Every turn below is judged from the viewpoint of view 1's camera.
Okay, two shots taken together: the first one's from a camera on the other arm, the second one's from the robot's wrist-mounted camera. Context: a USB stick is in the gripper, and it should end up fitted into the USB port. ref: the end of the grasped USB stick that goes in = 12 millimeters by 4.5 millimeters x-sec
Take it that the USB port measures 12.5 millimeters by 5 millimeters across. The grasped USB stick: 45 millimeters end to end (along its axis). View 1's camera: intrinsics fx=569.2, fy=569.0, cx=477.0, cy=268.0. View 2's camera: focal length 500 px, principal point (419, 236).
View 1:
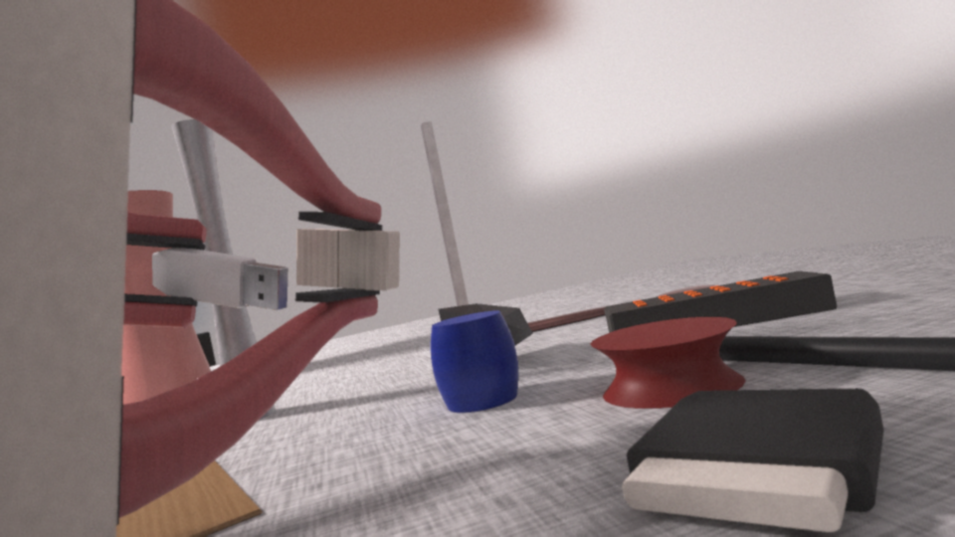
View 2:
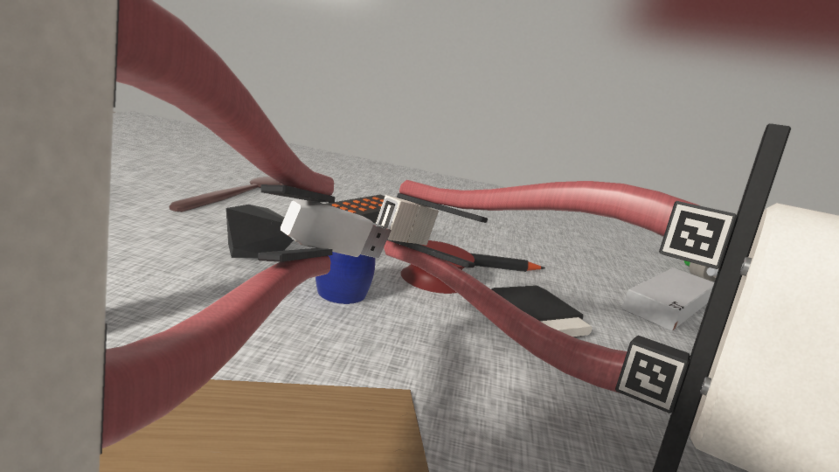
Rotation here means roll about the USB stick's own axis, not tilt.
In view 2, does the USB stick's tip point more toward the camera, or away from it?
away
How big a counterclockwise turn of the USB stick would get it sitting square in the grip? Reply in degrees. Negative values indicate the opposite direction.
-20
